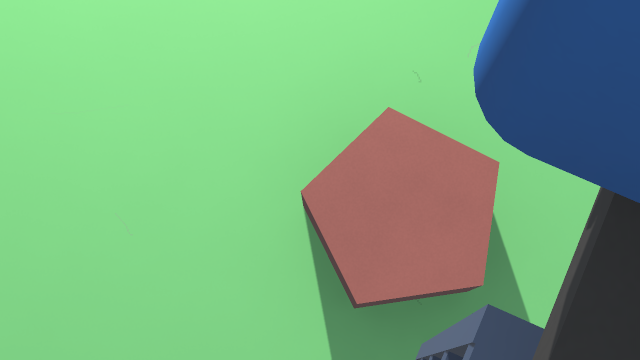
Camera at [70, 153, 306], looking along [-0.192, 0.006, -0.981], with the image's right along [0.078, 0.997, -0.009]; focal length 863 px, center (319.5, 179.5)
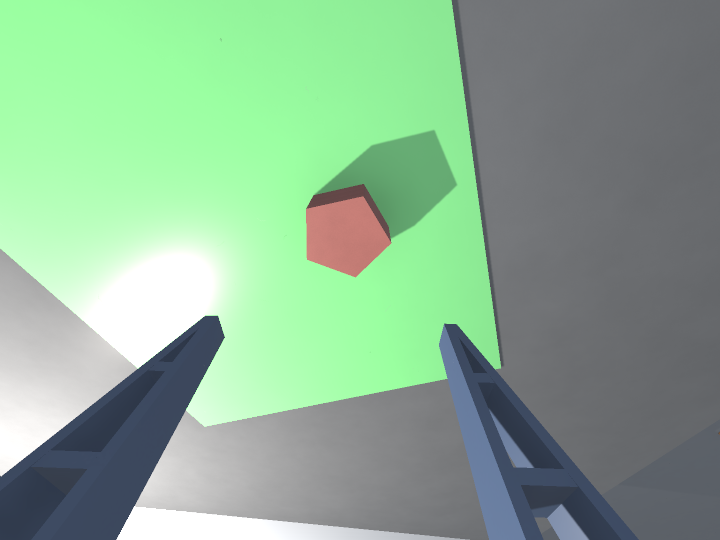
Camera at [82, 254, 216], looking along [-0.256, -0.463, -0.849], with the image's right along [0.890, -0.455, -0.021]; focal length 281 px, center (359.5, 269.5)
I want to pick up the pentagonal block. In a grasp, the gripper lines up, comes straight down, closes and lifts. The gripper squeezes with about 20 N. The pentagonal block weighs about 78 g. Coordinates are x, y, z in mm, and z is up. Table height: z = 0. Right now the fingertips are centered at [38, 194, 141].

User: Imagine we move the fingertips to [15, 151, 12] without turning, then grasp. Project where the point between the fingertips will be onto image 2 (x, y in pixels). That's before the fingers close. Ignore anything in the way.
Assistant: [349, 264]

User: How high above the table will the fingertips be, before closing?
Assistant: 12 mm

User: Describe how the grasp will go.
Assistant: It slips out as the fingers close.

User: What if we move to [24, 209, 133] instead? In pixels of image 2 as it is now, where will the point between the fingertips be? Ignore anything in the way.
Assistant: [282, 301]

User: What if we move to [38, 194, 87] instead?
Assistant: [342, 257]

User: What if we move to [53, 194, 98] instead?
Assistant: [367, 256]

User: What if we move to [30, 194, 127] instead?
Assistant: [317, 313]

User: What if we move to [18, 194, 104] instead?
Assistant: [303, 290]

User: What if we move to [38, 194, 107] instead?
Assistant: [339, 278]

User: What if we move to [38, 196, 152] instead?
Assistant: [325, 349]

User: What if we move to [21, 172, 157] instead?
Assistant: [317, 416]
